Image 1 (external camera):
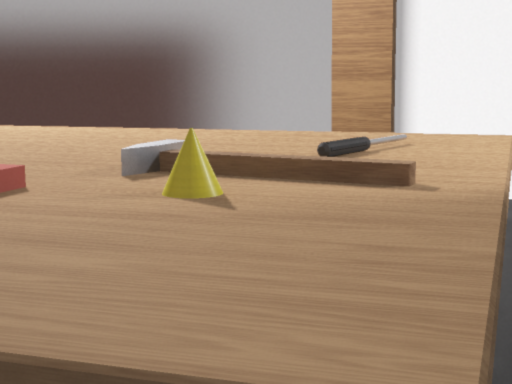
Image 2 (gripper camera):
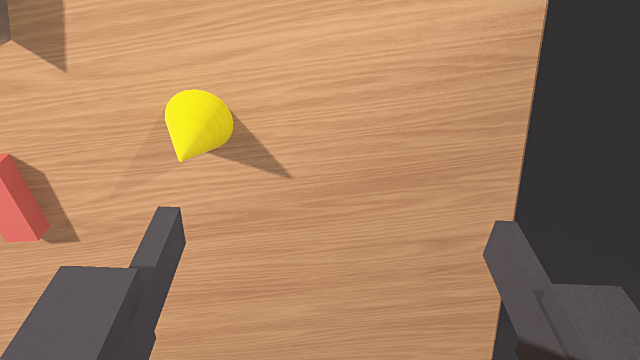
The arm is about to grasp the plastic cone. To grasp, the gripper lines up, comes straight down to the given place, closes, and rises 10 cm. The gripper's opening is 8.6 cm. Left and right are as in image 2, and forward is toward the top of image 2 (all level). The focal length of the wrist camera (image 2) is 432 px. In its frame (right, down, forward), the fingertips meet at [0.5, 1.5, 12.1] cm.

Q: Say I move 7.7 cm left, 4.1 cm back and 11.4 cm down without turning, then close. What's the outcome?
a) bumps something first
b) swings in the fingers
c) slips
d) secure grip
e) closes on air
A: d
